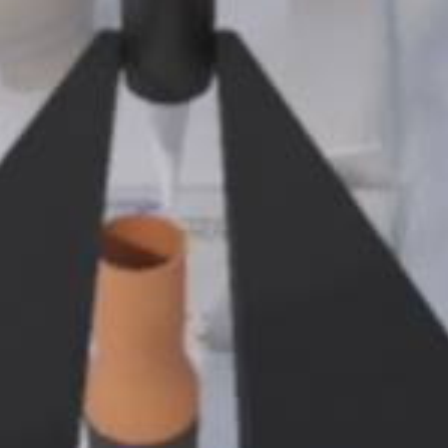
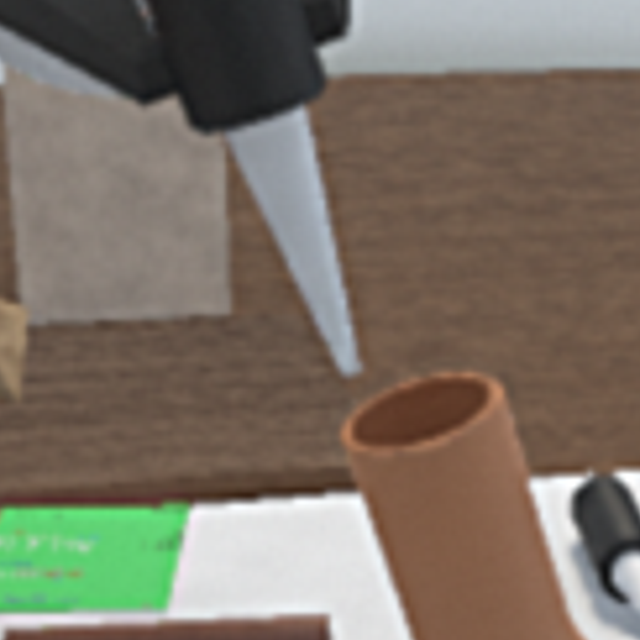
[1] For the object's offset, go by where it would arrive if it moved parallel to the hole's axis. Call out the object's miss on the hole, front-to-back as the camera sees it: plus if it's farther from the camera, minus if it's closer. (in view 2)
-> -2.6 mm

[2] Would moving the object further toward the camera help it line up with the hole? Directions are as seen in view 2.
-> No

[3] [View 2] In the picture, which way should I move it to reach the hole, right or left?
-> right

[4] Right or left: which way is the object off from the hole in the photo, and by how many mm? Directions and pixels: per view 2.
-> Left, 6.0 mm

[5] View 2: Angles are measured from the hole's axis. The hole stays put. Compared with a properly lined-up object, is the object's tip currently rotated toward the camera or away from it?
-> The tip is rotated 6.4° toward the camera.

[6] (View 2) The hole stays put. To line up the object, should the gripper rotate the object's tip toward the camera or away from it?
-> Rotate the tip 6.4° away from the camera.
